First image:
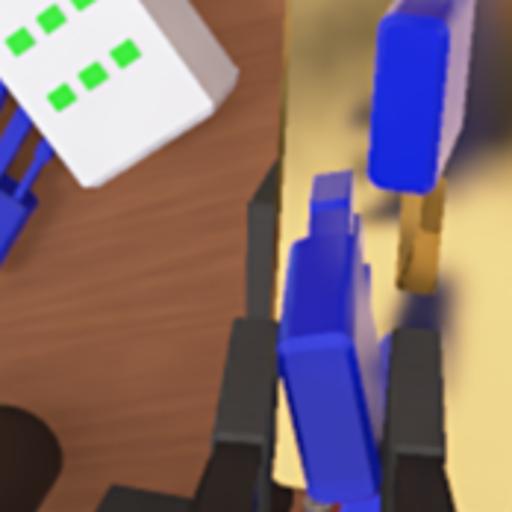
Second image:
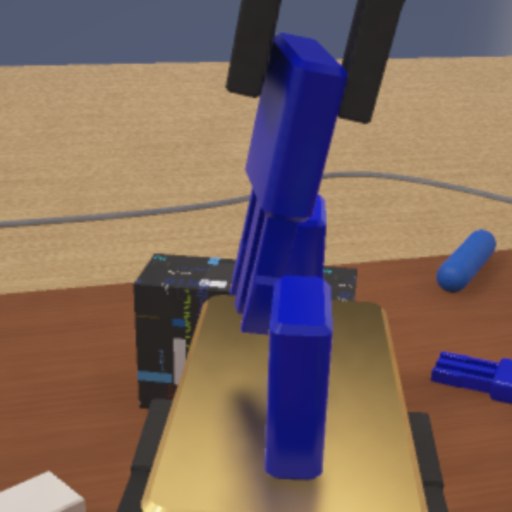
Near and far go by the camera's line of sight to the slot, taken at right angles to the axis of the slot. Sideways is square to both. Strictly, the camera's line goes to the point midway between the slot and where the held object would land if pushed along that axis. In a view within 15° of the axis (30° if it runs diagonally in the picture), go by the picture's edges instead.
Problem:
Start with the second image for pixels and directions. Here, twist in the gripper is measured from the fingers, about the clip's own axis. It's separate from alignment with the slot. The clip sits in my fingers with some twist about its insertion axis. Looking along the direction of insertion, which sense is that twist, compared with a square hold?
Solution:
Counterclockwise

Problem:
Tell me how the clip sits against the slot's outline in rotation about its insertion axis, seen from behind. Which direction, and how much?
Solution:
Counterclockwise, 13 degrees

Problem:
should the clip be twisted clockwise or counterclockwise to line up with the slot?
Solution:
clockwise

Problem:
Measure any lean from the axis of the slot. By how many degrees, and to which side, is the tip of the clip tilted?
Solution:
10° to the left

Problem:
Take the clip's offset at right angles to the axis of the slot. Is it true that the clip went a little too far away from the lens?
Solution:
Yes

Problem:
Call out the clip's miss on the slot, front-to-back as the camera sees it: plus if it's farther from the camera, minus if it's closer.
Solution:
+4.0 mm

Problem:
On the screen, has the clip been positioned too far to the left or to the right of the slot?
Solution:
It has been positioned too far to the left.

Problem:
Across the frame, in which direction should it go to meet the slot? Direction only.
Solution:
right

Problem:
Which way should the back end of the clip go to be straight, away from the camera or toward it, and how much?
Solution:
Away from the camera, 5 degrees.
